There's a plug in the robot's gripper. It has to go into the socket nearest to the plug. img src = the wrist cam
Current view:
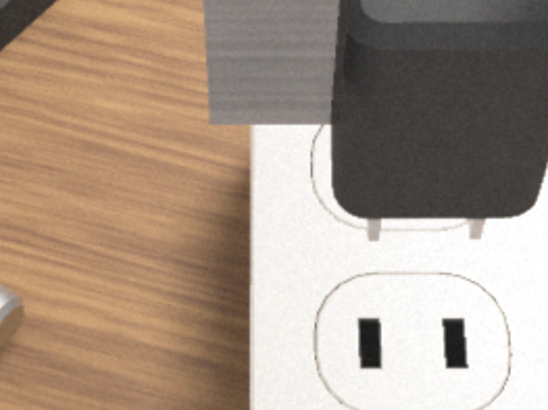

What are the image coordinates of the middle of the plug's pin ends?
(422, 219)
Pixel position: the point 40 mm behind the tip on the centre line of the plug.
(451, 42)
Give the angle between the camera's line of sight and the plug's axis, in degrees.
28°
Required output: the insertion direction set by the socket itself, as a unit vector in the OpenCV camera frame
[0.00, 0.53, 0.85]
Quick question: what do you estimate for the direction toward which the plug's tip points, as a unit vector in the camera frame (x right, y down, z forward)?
[0.02, 0.53, 0.85]
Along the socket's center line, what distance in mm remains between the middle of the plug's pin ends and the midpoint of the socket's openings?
41.8 mm
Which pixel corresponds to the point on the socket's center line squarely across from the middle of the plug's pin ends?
(440, 212)
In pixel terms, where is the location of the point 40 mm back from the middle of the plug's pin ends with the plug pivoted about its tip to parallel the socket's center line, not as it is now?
(457, 41)
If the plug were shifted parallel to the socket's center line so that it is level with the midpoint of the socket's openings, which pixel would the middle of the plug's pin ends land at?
(397, 349)
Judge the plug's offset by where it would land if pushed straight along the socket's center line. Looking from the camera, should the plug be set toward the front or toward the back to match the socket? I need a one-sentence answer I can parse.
It should be set toward the back.
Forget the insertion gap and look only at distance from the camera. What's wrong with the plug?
Too close to the camera.
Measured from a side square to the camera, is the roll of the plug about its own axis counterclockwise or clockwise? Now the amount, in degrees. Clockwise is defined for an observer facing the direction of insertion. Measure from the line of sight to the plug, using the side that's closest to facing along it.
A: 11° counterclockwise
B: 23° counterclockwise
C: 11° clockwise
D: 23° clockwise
A
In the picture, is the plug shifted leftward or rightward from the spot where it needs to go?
It's shifted leftward.
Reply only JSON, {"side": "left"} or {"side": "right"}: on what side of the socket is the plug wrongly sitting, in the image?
{"side": "left"}
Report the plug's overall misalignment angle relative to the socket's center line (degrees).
1°
